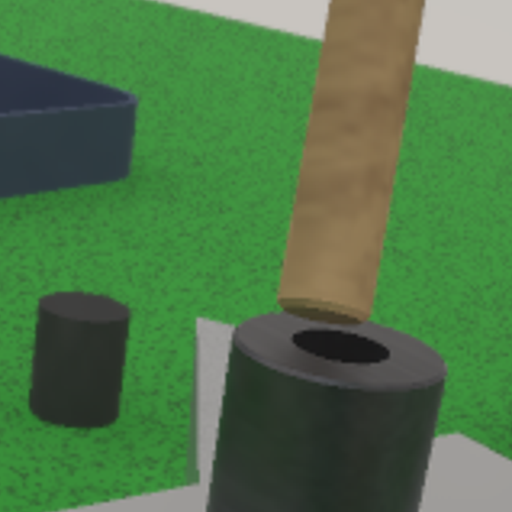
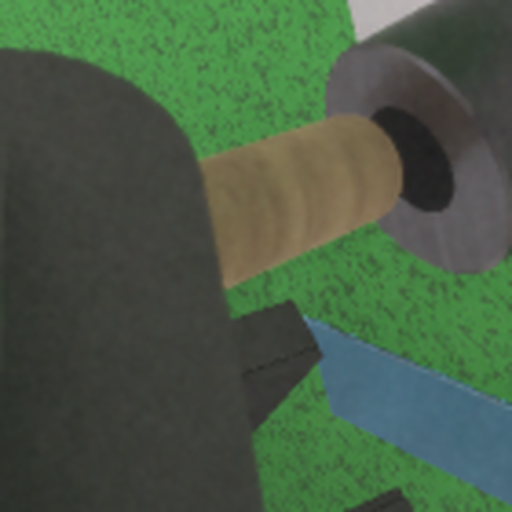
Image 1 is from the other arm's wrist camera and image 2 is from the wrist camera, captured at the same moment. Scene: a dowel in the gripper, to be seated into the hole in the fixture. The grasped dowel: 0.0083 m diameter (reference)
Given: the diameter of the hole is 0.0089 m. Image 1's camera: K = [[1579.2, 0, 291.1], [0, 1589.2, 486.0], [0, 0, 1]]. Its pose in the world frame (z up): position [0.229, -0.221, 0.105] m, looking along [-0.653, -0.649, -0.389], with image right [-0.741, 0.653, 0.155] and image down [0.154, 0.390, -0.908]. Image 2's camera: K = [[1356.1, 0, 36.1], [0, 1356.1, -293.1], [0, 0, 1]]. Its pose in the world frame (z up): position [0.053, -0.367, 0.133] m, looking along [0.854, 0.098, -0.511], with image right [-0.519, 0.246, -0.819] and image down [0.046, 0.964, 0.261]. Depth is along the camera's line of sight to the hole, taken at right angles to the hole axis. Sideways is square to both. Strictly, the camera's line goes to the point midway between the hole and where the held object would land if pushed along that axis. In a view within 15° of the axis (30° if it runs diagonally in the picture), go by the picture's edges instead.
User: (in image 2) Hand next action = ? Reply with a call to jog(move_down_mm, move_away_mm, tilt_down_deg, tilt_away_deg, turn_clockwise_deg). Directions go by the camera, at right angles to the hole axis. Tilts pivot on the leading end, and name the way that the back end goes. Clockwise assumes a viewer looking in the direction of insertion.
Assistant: jog(1.6, -2.3, 5, 25, 0)
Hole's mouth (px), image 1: x=340, y=346
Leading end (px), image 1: x=322, y=316
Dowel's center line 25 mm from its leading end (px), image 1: x=371, y=36
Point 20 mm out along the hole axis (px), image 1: x=380, y=120
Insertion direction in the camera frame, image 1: [-0.15, 0.91, 0.39]
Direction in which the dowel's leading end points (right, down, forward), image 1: [-0.17, 0.98, -0.05]
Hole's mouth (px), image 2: x=409, y=159
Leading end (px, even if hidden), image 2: x=357, y=165
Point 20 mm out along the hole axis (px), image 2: x=223, y=277
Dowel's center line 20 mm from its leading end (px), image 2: x=223, y=218
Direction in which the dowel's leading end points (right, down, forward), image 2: [0.65, 0.07, 0.76]
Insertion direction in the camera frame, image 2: [0.82, -0.26, 0.51]
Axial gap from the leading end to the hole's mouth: 3.0 mm
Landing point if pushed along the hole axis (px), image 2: x=383, y=150
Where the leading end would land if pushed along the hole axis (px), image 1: x=316, y=348
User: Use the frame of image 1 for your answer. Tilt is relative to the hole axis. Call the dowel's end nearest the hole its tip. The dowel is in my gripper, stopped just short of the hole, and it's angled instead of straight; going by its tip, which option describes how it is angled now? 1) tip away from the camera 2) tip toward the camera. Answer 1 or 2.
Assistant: 2
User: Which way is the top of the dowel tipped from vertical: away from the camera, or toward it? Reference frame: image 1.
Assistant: away
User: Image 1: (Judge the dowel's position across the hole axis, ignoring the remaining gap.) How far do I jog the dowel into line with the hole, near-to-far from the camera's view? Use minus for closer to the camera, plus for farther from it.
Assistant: +2.0 mm
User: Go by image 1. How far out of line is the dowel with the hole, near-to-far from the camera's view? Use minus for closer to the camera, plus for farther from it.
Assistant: -2.0 mm
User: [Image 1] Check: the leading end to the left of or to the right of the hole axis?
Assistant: Left
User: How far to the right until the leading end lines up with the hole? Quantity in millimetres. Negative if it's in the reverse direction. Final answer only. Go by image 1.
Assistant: 2.1
